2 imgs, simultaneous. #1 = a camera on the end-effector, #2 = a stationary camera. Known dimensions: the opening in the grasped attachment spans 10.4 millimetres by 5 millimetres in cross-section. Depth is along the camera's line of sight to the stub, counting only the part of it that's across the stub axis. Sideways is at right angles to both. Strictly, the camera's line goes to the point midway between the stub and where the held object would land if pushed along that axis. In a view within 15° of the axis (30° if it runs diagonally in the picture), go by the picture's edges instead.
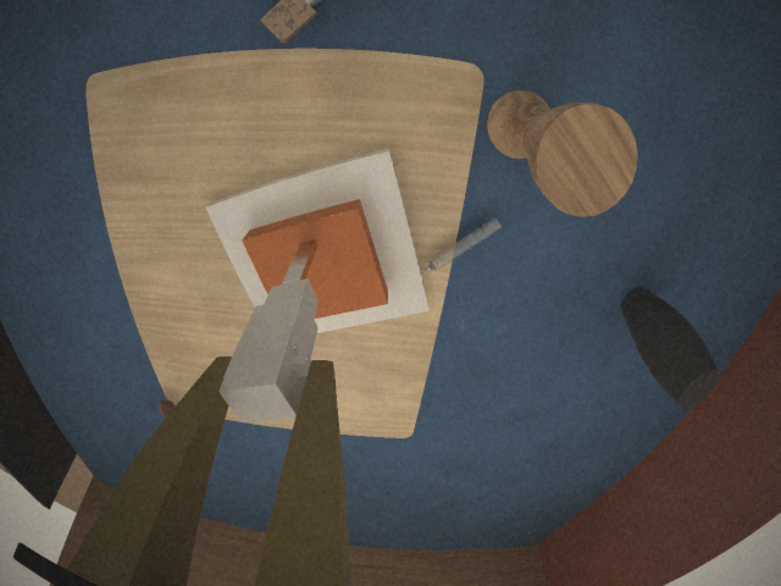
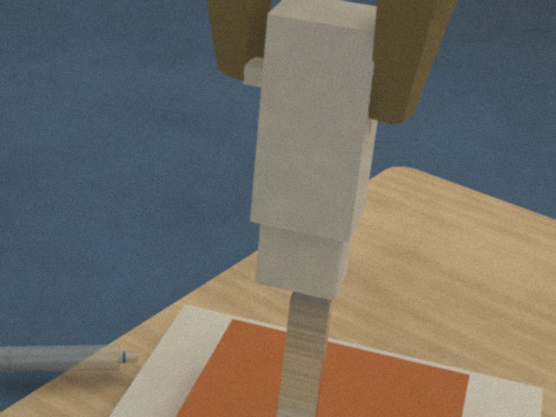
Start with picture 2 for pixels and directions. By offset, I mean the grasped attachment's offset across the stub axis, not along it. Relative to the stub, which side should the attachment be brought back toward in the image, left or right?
Right
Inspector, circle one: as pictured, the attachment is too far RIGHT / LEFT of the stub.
Left
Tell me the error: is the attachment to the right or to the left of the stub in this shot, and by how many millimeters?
To the left, 3 millimeters
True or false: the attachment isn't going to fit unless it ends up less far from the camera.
True
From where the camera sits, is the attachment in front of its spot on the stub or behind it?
behind
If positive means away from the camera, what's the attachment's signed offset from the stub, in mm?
+1 mm
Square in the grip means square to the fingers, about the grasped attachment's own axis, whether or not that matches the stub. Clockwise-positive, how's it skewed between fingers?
-14°
